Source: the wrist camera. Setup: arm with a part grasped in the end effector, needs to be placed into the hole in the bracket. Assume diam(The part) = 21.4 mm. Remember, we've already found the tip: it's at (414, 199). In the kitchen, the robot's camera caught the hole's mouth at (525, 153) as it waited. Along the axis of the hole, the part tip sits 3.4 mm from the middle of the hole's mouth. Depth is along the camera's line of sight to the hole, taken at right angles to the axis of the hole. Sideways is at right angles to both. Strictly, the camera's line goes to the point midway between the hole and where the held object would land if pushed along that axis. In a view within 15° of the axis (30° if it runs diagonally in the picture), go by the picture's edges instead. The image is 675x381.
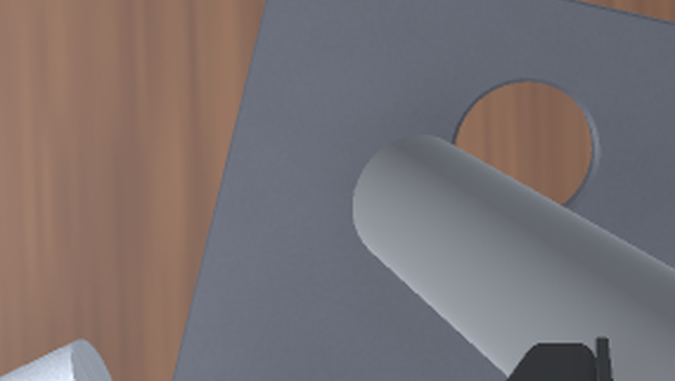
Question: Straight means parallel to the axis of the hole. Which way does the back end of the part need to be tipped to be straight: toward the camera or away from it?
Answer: The back end needs to be tipped toward the camera.
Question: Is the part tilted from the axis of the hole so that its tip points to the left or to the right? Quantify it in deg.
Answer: Left, 16.1°
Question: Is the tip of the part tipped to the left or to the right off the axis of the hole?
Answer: Left
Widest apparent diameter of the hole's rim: 144 px
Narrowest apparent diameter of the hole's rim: 137 px
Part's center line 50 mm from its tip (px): (549, 296)
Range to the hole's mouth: 21.5 cm
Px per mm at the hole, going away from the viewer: 5.8
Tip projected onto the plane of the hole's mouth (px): (413, 194)
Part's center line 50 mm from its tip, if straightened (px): (434, 306)
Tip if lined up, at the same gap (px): (528, 158)
